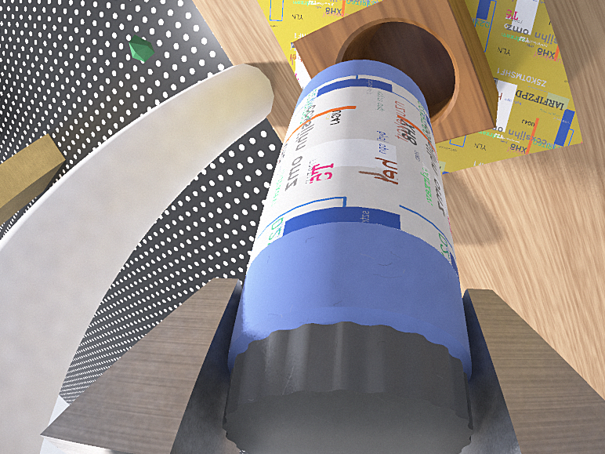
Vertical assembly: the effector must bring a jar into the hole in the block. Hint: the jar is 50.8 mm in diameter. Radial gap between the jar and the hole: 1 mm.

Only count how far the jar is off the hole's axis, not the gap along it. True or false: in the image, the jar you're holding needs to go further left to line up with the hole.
False
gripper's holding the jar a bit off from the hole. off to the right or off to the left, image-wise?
to the left
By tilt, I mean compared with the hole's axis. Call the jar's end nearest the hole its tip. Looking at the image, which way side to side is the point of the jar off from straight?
Left
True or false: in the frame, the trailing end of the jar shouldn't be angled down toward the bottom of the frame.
True
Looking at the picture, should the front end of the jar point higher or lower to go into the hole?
lower
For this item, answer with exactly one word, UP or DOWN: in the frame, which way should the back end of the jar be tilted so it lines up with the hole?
UP
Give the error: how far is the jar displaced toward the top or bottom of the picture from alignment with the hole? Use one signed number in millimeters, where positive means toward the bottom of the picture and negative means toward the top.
+8.2 mm
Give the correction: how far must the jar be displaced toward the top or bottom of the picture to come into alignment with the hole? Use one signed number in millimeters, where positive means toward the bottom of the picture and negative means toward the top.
-8.2 mm
